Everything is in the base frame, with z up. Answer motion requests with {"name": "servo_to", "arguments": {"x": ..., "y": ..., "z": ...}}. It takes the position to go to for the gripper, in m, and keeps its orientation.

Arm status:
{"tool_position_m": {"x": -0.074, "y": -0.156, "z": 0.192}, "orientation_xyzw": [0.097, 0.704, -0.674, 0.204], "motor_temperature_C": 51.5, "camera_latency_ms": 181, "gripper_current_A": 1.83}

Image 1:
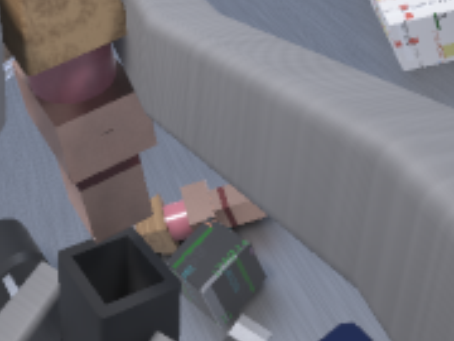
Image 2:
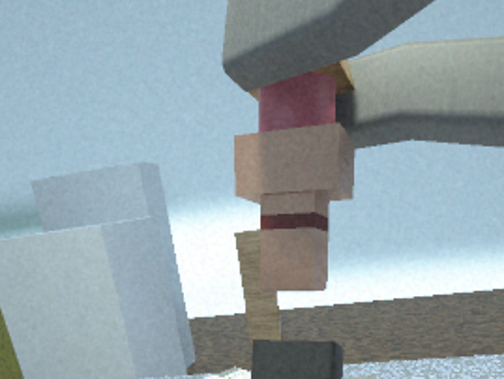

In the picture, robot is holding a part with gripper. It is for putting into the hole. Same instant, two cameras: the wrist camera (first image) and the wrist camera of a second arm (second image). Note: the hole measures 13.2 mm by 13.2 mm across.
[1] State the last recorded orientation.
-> [0.097, 0.704, -0.674, 0.204]

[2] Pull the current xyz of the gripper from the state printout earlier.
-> {"x": -0.074, "y": -0.156, "z": 0.192}
